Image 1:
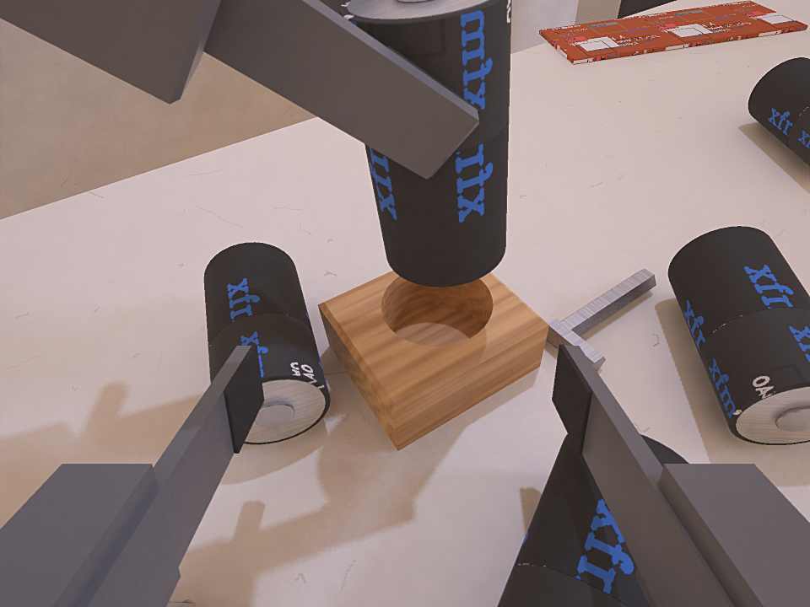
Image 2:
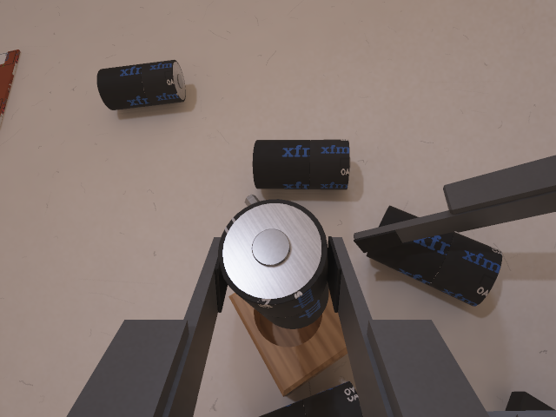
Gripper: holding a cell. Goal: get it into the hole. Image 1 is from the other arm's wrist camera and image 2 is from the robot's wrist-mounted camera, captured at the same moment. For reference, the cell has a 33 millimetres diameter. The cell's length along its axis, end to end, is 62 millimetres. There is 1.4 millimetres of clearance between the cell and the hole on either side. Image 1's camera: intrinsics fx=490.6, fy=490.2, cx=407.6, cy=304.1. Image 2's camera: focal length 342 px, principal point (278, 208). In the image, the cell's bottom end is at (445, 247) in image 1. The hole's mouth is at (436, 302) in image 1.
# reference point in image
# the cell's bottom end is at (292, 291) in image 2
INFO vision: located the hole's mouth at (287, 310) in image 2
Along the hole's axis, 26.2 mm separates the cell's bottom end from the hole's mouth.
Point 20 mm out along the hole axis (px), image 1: (435, 255)
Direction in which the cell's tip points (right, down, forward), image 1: [0.12, 0.71, 0.69]
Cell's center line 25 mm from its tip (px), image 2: (285, 277)
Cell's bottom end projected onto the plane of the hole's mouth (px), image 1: (445, 311)

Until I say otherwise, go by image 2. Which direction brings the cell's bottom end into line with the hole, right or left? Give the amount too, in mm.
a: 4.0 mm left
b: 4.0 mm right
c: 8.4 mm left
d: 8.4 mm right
a

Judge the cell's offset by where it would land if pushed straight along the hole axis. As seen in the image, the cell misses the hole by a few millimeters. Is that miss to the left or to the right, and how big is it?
To the right, 4.0 mm

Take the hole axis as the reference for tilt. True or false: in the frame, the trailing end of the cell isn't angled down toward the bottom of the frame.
False

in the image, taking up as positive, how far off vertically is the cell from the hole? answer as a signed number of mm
+2.8 mm
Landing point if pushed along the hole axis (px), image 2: (295, 304)

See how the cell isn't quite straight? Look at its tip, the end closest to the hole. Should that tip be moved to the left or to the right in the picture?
Left
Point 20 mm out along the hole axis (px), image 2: (284, 300)
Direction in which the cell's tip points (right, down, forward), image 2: [0.14, 0.43, 0.89]

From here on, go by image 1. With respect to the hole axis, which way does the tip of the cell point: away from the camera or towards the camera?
Towards
